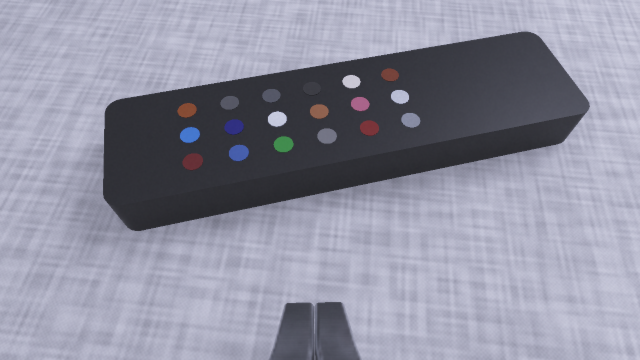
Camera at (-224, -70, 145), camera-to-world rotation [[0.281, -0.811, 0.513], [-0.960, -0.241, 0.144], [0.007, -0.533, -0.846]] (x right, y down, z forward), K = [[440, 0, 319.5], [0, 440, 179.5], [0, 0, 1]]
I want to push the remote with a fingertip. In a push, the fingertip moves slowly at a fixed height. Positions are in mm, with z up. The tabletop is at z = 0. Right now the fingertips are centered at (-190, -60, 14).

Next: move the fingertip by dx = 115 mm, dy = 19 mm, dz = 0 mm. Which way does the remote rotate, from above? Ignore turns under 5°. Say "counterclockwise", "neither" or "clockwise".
clockwise
